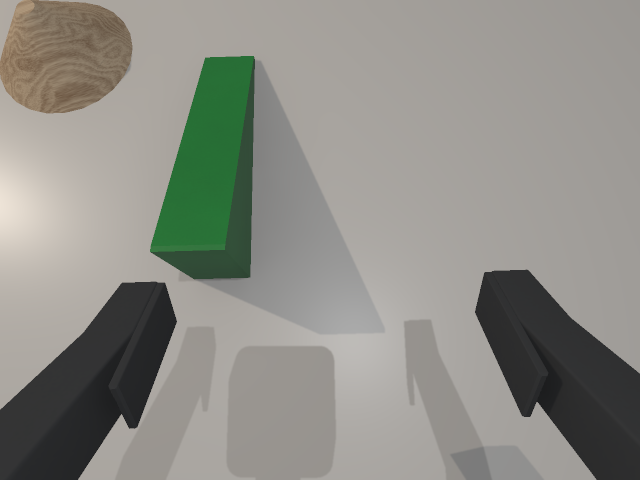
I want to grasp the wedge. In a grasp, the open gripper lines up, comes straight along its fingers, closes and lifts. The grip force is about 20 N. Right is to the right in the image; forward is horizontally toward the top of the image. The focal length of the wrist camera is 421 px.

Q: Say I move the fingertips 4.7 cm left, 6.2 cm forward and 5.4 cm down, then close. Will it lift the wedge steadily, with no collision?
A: Yes

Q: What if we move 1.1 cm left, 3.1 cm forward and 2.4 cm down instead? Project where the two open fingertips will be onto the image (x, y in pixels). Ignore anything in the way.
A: [174, 215] and [410, 207]

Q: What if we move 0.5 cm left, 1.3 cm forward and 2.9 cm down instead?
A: [192, 273] and [427, 265]

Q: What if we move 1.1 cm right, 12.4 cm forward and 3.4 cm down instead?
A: [259, 8] and [446, 1]

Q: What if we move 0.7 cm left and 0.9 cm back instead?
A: [139, 338] and [453, 328]
